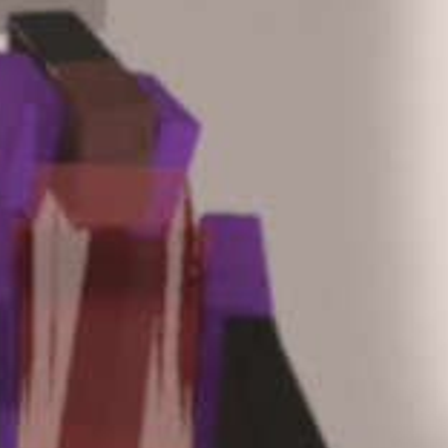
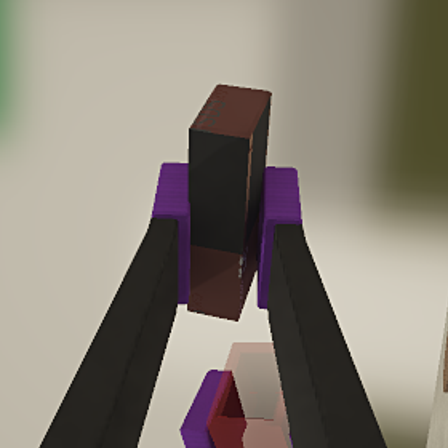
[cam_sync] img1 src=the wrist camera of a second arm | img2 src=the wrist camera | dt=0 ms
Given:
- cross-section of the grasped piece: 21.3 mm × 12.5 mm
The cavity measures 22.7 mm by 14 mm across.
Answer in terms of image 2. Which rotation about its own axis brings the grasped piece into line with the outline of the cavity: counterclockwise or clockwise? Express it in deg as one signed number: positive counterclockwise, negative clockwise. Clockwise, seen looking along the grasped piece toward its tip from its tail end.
0

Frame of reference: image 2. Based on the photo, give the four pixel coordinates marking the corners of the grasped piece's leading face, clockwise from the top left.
[212, 262], [254, 270], [235, 321], [191, 312]

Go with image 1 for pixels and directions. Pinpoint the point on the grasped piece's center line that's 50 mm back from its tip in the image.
[38, 65]

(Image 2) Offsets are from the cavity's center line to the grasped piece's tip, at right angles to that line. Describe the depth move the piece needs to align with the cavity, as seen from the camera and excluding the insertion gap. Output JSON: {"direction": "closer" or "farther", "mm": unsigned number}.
{"direction": "closer", "mm": 2.8}

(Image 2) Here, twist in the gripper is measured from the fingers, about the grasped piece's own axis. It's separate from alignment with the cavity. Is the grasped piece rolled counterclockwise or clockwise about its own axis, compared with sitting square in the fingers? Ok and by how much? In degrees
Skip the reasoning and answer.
clockwise, 13 degrees

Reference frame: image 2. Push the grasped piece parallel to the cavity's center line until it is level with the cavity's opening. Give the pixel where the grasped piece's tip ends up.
[252, 373]

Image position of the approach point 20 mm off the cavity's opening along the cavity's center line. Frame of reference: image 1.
[107, 208]

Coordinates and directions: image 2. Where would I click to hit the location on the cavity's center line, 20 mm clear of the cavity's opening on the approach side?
[236, 327]

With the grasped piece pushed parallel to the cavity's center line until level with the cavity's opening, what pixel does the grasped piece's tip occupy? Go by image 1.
[117, 246]

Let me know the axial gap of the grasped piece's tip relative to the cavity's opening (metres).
0.0301 m

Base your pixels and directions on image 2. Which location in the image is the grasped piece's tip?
[223, 290]

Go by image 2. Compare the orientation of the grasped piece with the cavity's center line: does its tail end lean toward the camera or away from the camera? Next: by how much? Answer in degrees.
toward, 5 degrees

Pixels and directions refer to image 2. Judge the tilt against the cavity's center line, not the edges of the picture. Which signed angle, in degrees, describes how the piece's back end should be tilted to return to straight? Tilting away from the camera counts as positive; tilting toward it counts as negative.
+5°

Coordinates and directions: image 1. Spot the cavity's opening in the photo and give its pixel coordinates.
[107, 263]

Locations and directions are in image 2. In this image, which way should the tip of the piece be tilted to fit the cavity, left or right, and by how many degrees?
Right, 16 degrees

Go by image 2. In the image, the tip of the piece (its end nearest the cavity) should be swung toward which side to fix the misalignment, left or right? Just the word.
right

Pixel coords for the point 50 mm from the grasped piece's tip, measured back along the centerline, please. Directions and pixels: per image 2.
[232, 108]

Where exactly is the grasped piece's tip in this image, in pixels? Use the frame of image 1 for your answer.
[116, 168]

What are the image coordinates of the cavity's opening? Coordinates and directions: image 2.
[254, 381]
